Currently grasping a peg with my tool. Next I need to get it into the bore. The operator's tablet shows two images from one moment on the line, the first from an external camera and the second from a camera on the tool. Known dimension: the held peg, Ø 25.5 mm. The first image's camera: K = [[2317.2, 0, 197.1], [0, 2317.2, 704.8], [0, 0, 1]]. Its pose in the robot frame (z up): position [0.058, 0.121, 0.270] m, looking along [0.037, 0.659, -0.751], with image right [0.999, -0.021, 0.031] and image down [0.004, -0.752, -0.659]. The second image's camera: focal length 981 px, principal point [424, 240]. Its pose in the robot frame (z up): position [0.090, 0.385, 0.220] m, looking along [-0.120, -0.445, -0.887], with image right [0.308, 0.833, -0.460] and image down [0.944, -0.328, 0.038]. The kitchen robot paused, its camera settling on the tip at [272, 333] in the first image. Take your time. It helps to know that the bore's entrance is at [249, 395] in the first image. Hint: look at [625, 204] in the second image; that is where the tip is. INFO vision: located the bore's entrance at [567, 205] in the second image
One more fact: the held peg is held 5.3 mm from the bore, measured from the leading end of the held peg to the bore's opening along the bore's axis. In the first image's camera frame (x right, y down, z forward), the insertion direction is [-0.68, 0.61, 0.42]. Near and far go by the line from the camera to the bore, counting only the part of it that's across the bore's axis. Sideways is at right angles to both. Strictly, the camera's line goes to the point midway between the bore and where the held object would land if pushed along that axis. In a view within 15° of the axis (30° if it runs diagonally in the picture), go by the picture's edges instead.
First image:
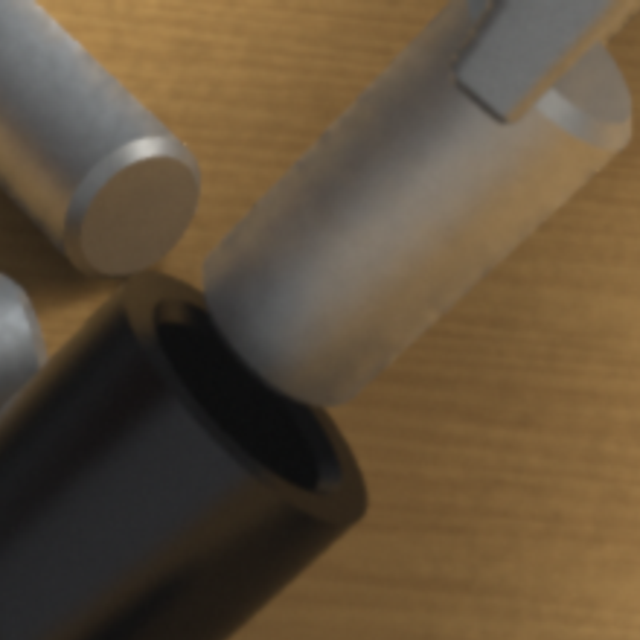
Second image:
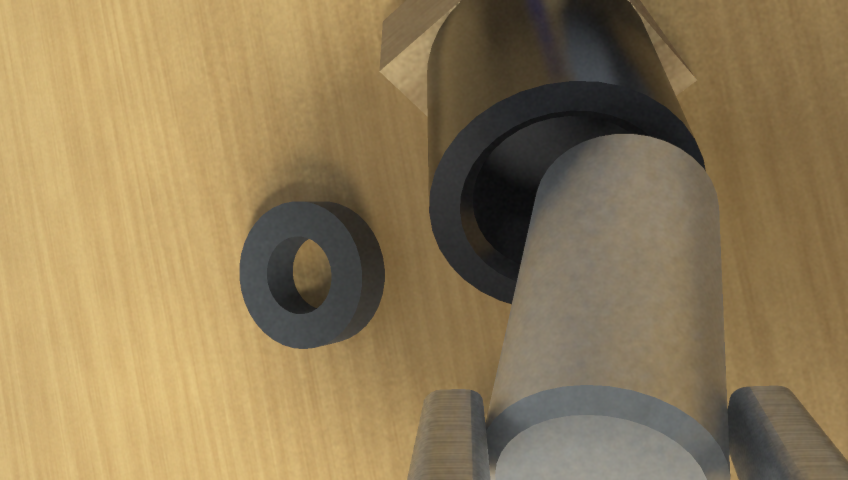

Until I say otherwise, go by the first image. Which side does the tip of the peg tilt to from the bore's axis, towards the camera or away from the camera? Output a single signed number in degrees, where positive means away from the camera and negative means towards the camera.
13

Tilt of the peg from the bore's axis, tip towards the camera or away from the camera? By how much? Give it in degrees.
Away, 13°

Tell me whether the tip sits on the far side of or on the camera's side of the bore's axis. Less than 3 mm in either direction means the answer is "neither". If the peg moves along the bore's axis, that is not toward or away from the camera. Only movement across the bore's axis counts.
Far side

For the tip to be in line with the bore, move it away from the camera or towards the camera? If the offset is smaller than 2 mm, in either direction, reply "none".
Towards

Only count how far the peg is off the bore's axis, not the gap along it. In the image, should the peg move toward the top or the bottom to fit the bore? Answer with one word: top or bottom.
bottom

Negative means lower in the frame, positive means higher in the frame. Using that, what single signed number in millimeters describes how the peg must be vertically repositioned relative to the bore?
-3.5 mm
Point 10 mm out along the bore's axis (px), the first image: [305, 341]
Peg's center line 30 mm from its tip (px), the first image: [431, 177]
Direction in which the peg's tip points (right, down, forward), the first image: [-0.61, 0.52, 0.60]
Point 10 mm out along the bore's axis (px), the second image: [575, 245]
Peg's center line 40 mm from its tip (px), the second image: [607, 404]
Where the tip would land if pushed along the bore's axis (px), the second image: [619, 184]
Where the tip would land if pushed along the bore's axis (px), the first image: [243, 362]

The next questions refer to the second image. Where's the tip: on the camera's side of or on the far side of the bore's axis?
Camera's side
